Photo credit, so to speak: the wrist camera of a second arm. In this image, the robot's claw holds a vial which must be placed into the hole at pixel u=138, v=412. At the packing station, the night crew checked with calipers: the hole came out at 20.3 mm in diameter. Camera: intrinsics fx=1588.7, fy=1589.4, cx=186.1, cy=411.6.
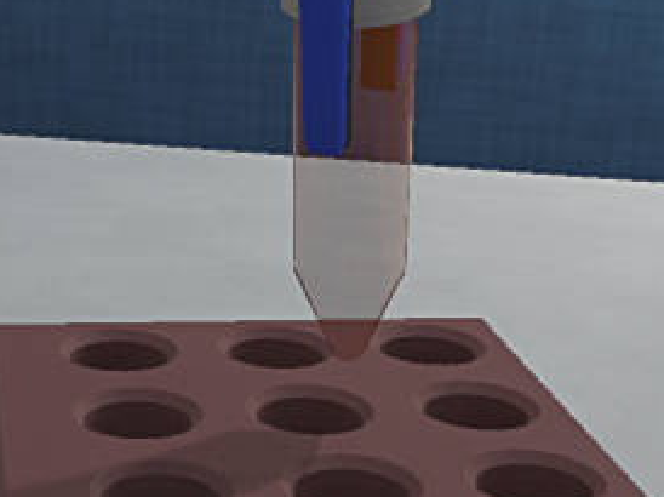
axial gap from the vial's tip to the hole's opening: 14.2 mm
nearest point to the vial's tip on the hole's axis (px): (140,340)
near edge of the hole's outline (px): (133,434)
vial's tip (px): (347,353)

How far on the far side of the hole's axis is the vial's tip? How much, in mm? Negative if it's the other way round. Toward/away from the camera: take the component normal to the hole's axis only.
-1.0
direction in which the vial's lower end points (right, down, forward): [0.04, 0.84, 0.54]
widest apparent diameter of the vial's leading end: 27 px
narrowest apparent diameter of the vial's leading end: 14 px

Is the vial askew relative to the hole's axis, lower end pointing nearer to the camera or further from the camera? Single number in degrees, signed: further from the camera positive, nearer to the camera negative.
+9.6

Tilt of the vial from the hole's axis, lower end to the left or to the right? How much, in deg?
3.7° right

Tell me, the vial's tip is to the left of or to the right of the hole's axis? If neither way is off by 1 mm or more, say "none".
right

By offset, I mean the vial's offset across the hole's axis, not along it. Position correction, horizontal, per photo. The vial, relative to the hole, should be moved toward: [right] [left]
Left
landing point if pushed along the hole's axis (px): (341,425)
